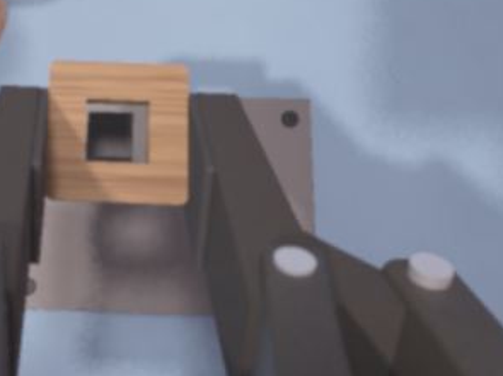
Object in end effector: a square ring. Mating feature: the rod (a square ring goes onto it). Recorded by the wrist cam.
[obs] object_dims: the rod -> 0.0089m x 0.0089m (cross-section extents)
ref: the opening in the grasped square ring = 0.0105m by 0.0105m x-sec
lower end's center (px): x=115, y=134
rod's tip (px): x=110, y=134
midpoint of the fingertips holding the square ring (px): x=115, y=135
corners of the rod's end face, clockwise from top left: x=88, y=111, x=133, y=112, x=133, y=157, x=87, y=156
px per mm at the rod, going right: 5.1
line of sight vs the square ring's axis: 8°
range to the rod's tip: 16.2 cm
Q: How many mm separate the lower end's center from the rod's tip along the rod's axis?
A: Unclear from nearly end-on: probably 8 to 26 mm. A side view would help.
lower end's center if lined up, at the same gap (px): x=115, y=119
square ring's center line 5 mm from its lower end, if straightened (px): x=117, y=130
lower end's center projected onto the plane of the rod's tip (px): x=111, y=147
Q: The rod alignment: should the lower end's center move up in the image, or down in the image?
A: up
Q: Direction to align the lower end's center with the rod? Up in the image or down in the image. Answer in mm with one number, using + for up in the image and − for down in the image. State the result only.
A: 2.7
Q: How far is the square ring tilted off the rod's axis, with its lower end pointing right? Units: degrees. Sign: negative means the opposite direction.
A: 0
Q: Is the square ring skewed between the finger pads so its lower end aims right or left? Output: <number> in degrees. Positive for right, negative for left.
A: 0
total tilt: 0°
